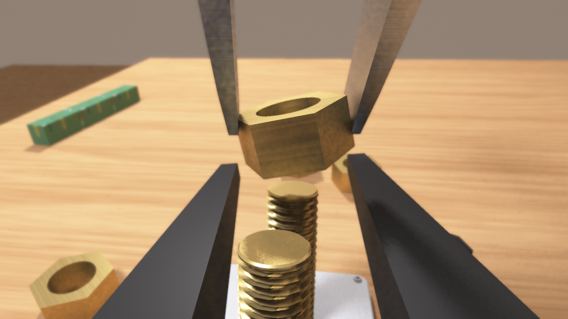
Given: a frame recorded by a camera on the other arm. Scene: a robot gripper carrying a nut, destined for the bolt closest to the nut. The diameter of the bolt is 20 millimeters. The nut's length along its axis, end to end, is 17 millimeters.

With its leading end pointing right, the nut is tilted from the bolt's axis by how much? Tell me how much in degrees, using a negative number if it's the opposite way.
13
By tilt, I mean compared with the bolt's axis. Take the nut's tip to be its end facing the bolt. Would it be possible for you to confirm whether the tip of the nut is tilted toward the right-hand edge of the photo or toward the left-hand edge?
It is tilted toward the right-hand edge.
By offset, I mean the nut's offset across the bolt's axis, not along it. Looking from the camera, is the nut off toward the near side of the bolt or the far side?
Near side
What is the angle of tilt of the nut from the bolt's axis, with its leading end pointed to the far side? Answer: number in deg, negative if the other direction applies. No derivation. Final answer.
5
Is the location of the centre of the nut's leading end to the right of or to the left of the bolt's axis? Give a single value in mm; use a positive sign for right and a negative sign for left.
2.0
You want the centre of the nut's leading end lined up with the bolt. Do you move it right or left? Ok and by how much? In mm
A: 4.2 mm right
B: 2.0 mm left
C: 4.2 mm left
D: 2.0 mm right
B
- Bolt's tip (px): [292, 188]
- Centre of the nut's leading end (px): [298, 156]
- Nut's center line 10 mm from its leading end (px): [292, 127]
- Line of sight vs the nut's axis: 71°
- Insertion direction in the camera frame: [-0.01, 0.96, 0.27]
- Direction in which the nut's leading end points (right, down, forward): [0.22, 0.92, 0.33]
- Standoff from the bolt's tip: 16.0 mm
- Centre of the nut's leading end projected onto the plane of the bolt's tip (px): [297, 200]
